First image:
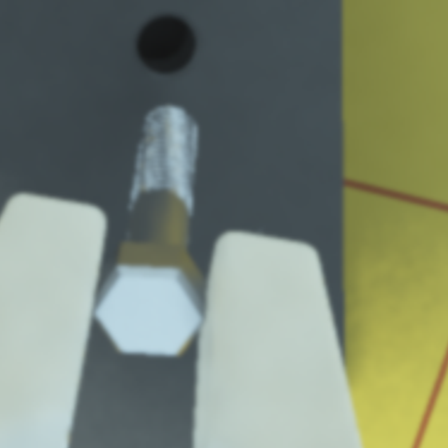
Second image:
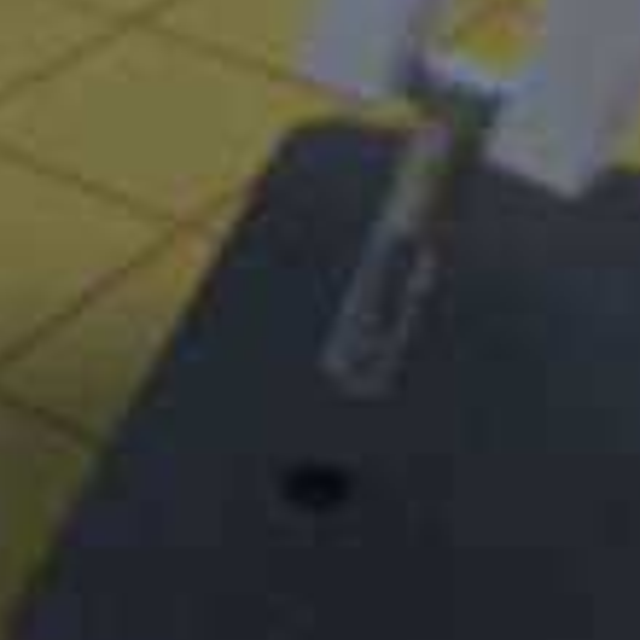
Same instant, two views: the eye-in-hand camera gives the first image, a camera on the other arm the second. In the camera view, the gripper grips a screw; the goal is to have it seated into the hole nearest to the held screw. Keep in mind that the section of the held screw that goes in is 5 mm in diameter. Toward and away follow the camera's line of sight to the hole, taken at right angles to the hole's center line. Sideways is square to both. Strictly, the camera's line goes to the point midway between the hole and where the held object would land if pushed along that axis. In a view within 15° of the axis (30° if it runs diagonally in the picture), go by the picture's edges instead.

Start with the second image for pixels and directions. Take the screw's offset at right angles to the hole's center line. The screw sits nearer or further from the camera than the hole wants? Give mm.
Further, 6.0 mm.
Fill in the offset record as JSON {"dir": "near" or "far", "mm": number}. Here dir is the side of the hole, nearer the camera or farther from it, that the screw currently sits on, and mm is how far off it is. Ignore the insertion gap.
{"dir": "far", "mm": 6.0}
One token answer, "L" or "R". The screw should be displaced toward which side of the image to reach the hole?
L
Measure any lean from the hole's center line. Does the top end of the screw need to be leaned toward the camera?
Yes
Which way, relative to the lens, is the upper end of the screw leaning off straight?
Away from the lens
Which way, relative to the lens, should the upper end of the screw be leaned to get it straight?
Toward the lens
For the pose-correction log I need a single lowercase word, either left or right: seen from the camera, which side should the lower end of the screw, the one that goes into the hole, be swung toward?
right
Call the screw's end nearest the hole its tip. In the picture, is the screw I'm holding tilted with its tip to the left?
Yes
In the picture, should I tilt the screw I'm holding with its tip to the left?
No
